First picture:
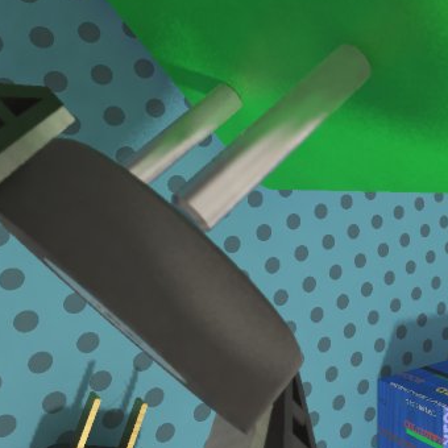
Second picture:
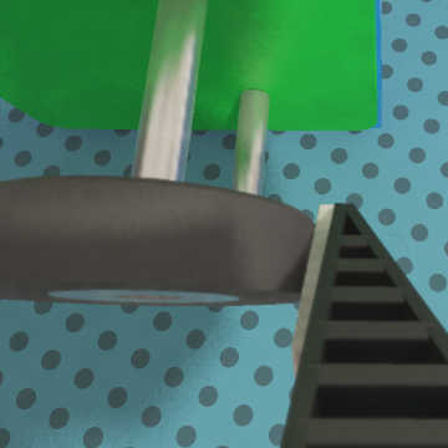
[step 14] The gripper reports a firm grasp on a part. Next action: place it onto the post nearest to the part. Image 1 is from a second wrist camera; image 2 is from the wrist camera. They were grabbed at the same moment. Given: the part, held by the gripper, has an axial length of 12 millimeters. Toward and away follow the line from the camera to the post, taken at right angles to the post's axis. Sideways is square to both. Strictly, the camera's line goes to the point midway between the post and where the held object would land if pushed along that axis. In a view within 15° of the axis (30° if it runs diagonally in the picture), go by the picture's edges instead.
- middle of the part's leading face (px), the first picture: (181, 259)
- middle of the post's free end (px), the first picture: (186, 218)
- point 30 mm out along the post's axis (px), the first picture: (12, 379)
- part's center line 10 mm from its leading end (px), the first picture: (127, 312)
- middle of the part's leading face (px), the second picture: (160, 217)
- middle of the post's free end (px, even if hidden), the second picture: (156, 189)
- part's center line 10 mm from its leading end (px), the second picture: (151, 284)
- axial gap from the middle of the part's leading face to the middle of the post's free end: 5.5 mm
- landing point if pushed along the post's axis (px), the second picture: (165, 183)
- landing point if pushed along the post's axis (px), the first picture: (208, 233)
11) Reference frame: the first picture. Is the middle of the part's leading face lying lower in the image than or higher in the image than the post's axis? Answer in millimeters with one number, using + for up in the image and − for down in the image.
-3.9
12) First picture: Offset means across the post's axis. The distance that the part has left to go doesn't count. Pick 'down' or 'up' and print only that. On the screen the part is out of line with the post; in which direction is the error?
down
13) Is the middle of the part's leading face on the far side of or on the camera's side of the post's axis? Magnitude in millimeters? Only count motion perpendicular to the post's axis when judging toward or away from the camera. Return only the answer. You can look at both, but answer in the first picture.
2.8 mm to the camera's side
